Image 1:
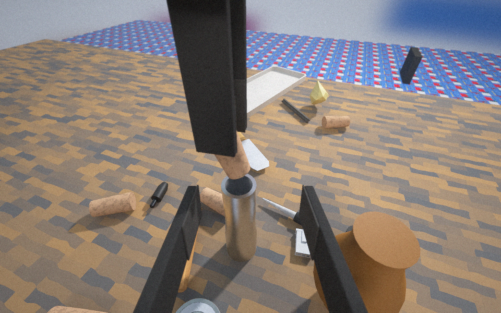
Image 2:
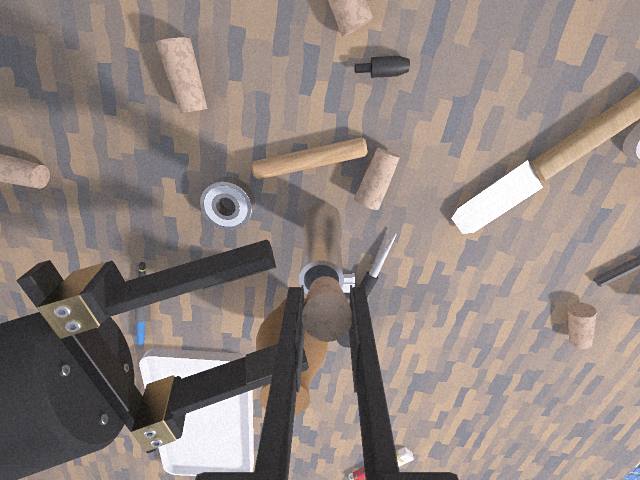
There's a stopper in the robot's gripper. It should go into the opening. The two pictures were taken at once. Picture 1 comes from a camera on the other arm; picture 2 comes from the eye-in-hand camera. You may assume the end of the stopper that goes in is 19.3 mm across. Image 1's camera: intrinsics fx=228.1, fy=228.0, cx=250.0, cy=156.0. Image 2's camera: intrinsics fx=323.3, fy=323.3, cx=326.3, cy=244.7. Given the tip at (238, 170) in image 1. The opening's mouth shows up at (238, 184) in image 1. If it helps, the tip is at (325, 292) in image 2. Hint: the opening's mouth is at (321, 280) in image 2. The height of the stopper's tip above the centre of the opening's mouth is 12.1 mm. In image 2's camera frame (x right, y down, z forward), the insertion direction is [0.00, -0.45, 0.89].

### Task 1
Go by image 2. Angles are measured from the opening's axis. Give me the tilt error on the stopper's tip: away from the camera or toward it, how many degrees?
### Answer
Away from the camera, 20.3°

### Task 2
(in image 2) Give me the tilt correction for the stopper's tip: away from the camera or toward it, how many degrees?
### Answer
Toward the camera, 20.3°

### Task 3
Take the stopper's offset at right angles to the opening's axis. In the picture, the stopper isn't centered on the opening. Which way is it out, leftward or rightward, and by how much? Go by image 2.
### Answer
Rightward, 2.3 mm
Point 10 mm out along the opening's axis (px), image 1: (238, 174)
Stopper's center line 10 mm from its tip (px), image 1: (233, 159)
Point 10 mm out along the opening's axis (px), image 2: (321, 290)
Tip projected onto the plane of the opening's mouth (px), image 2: (325, 279)
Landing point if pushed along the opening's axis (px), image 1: (239, 182)
